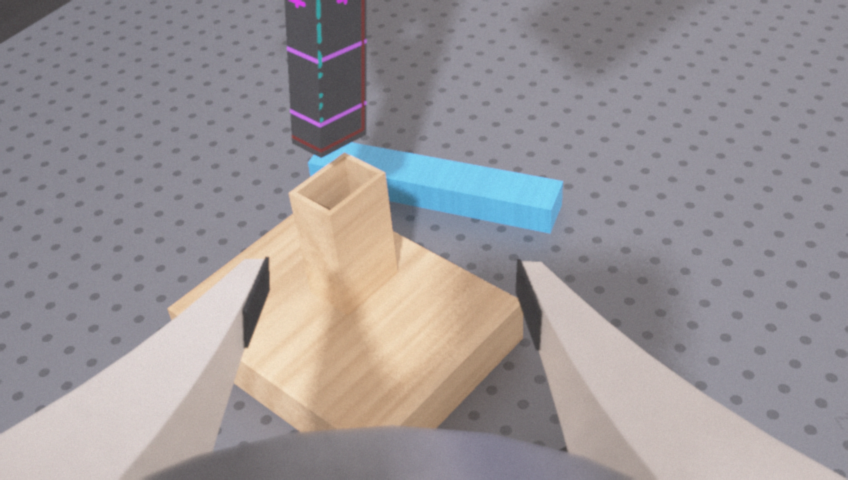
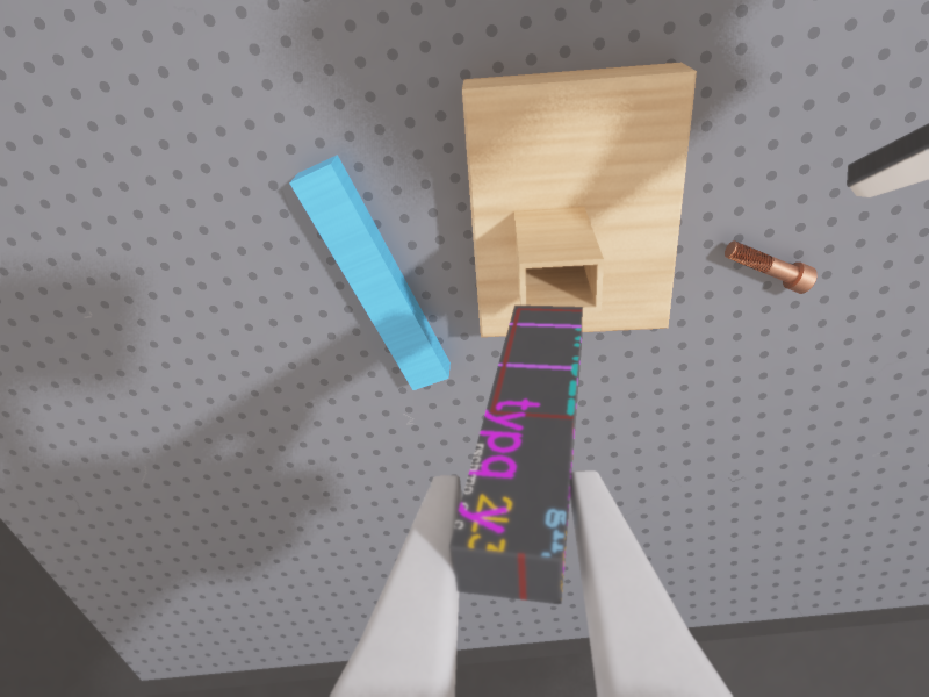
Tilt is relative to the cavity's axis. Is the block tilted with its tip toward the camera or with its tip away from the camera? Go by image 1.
It's tilted 6° with its tip toward the camera.

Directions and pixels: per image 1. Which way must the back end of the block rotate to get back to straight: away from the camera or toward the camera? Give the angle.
Toward the camera, 6°

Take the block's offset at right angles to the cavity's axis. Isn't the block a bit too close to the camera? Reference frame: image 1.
No

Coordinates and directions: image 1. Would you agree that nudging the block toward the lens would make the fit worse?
No

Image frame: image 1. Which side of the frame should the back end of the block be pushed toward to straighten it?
Left

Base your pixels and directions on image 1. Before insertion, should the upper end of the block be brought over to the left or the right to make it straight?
left
